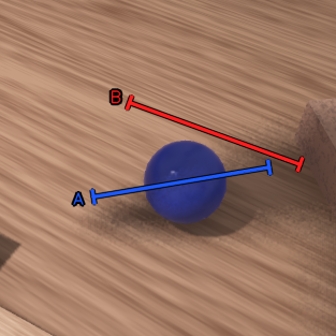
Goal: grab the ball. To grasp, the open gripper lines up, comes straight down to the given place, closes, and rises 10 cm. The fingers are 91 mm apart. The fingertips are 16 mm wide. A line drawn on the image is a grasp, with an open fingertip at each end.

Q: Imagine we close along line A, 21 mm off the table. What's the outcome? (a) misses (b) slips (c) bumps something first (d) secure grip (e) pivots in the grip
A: d
